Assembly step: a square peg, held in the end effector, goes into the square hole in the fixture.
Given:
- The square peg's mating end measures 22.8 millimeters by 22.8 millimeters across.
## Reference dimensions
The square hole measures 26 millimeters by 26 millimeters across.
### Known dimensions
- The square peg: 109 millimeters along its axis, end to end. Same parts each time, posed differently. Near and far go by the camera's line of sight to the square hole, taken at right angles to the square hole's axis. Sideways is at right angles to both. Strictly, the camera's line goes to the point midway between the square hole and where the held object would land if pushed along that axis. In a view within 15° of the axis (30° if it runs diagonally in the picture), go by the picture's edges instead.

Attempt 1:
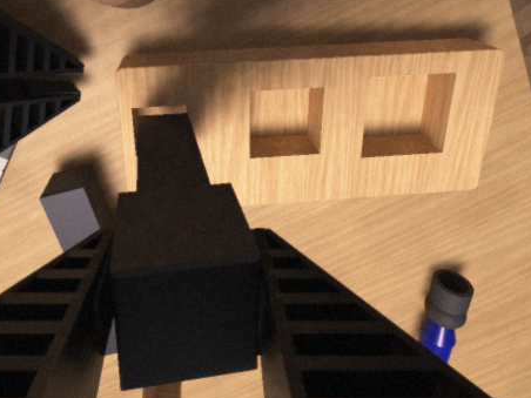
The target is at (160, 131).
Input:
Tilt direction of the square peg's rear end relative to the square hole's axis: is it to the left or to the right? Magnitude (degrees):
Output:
right, 4°
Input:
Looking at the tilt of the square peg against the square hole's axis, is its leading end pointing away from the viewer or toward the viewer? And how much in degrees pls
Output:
away, 4°
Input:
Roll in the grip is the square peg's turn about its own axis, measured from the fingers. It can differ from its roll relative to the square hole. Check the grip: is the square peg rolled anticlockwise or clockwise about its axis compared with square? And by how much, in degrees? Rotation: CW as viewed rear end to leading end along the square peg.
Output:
anticlockwise, 1°
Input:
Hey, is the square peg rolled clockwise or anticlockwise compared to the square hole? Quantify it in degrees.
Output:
clockwise, 2°

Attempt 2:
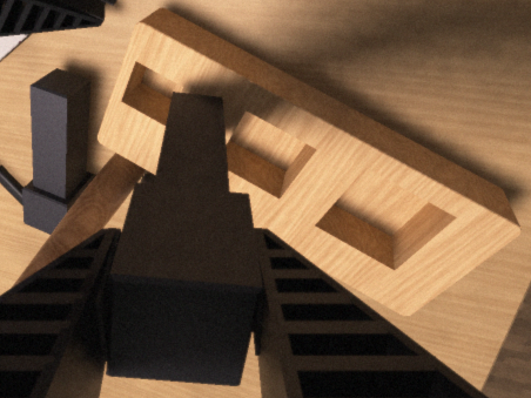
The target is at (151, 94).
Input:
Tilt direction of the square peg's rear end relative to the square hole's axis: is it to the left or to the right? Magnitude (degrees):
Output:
right, 11°
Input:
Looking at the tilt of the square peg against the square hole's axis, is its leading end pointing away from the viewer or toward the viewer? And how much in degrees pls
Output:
away, 14°
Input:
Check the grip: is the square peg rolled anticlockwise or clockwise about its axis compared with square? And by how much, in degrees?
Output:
clockwise, 7°
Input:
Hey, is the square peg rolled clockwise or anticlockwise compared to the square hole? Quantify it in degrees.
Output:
anticlockwise, 17°

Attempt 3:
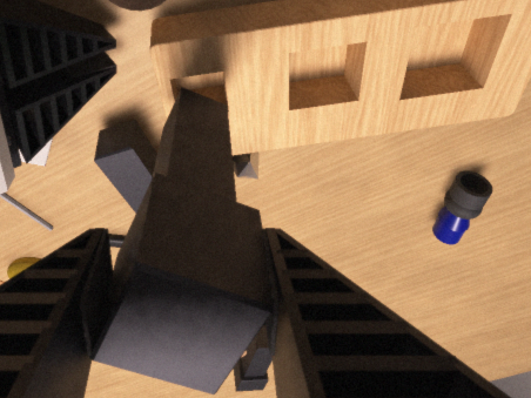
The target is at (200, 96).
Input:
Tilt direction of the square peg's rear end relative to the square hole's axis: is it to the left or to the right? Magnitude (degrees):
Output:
left, 4°
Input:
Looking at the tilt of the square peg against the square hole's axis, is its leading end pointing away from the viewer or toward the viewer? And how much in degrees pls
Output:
away, 16°
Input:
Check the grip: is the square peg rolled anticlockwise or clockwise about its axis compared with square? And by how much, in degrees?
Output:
clockwise, 24°
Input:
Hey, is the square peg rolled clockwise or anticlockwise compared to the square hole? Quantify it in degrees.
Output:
clockwise, 31°

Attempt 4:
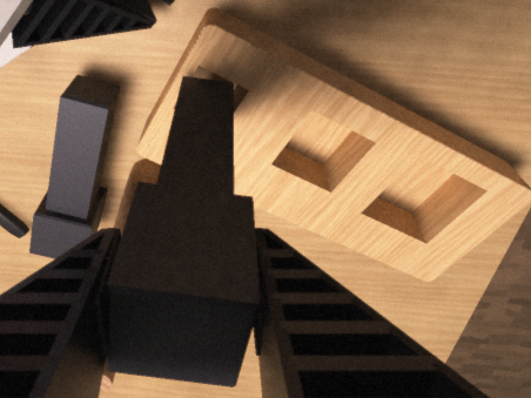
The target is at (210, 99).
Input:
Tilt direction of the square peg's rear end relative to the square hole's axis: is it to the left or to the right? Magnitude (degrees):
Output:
0°
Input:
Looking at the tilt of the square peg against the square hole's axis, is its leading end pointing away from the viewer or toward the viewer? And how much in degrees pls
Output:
0°
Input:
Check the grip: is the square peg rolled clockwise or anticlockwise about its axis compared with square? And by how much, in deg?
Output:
clockwise, 7°
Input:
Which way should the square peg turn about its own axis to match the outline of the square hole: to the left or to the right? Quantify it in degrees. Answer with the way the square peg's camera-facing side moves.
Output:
right, 21°
